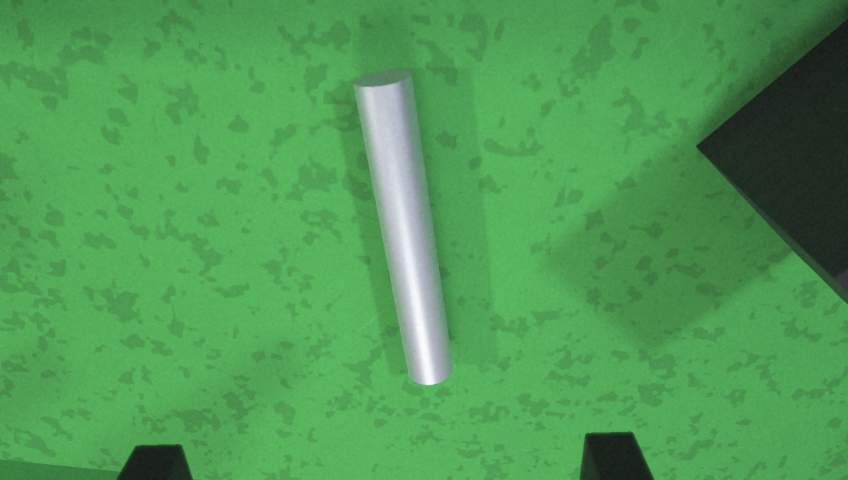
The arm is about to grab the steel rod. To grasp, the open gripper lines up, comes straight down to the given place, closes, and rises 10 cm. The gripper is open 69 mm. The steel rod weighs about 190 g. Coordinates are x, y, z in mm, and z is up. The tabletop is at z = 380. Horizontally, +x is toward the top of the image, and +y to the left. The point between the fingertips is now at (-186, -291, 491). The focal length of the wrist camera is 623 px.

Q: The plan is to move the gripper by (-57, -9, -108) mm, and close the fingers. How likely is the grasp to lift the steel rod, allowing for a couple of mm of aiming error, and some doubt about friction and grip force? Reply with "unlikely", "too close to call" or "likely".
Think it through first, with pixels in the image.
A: Open fingertips: (337, 344) and (521, 338)
Their height above the table: 3 mm
Way in: clear.
The fingers overlap it by 14 mm from their tips.
Width at the pads: 17 mm
Once gripped, the pads press on it head-on.
Weight: about 190 g
Center of mass: (409, 242), 48 mm horizontally from the middle of where it's gripped
The pads can hold that.
Answer: likely
